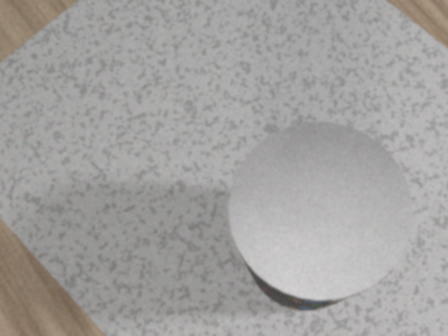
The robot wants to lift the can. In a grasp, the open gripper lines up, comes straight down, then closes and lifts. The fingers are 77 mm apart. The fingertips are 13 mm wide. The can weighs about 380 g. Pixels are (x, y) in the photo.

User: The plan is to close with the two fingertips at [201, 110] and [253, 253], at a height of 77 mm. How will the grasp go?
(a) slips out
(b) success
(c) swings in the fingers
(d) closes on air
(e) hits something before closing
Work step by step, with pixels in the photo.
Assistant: Way in: a finger hits the can at [264, 239].
Answer: e
